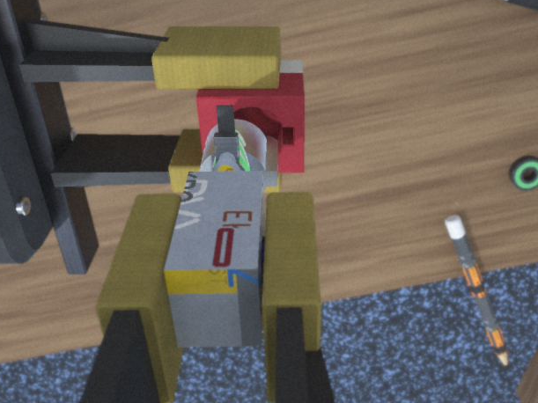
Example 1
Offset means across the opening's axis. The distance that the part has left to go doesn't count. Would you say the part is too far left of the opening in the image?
Yes
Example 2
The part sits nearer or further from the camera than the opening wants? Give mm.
Nearer, 1.4 mm.
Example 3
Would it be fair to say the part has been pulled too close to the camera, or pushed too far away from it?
pulled
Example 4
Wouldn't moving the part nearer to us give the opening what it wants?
No
